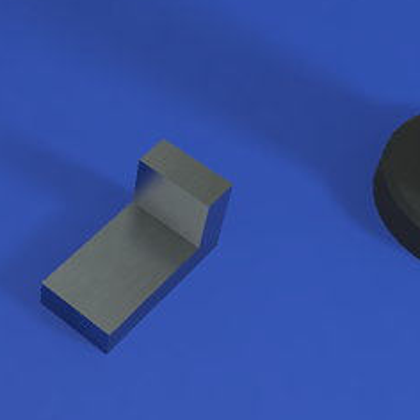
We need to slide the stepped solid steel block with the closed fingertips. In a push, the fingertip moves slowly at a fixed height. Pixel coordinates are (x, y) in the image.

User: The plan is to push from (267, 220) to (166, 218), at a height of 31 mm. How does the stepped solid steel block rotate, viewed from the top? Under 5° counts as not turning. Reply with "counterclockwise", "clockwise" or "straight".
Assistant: counterclockwise
